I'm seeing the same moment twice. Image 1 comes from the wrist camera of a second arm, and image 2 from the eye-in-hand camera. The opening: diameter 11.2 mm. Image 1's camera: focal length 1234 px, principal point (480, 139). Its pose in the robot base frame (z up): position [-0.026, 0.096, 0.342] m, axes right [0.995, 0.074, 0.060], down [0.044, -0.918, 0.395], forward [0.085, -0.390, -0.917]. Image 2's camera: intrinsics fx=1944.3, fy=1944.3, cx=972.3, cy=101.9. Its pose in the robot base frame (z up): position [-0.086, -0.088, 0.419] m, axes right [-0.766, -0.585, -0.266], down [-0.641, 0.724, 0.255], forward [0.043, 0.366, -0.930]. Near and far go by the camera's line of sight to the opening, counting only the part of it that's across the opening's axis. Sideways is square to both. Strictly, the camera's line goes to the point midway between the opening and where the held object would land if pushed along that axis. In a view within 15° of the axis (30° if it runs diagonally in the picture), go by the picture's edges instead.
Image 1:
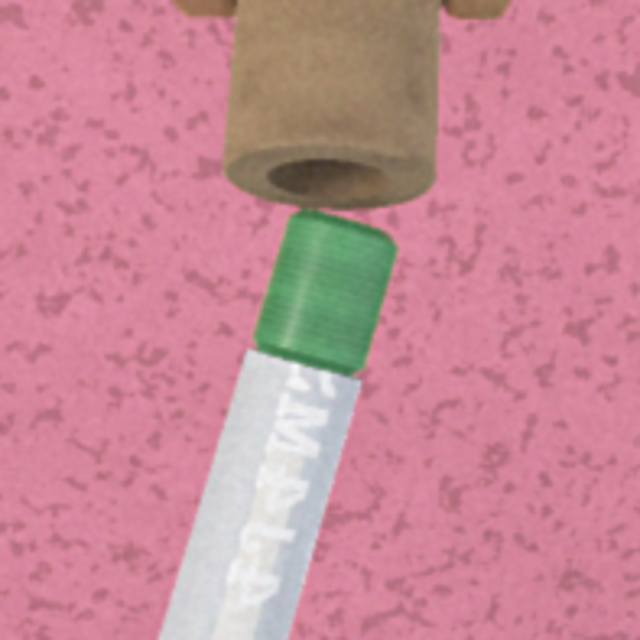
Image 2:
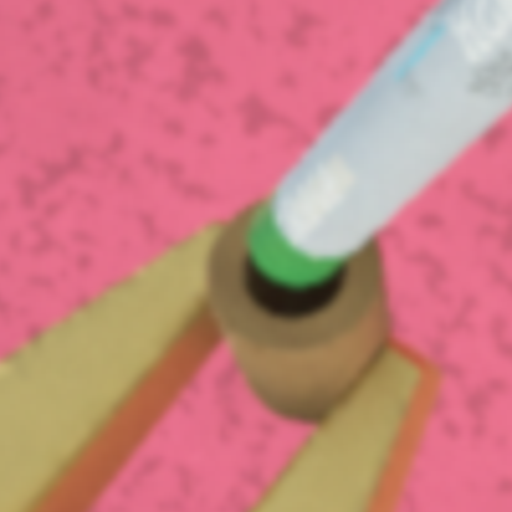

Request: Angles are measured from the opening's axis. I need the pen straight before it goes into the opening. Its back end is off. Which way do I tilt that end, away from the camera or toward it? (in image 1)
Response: Toward the camera.
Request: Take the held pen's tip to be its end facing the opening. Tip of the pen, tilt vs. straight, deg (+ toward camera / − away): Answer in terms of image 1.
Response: 11.7°
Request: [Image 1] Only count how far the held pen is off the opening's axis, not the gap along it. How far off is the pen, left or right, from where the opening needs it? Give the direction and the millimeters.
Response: 2 mm right
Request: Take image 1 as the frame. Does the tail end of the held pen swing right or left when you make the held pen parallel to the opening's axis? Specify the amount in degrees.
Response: Right, 13.4°
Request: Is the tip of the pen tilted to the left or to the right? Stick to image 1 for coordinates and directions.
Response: The tip is tilted to the right.
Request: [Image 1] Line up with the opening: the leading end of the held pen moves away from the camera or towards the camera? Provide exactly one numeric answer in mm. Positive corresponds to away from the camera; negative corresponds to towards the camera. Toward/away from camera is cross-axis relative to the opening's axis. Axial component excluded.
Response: -2
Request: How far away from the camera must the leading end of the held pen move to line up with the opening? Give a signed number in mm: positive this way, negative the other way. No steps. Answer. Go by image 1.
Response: -2
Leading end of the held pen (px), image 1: (347, 222)
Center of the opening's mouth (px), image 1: (329, 180)
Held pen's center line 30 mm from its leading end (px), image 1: (247, 557)
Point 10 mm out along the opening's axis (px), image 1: (323, 289)
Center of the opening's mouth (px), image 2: (295, 270)
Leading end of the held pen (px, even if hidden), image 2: (295, 239)
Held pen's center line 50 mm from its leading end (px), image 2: (432, 99)
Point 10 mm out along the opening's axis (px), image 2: (288, 245)
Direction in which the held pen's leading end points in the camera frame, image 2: [-0.52, 0.31, 0.79]
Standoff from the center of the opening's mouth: 3 mm
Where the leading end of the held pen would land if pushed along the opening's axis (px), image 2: (297, 247)
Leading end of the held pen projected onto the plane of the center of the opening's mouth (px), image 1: (348, 188)
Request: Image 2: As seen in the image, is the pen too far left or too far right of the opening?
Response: Too far right
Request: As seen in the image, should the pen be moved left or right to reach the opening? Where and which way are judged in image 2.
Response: Left
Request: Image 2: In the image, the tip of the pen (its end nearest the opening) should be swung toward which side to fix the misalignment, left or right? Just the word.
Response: right
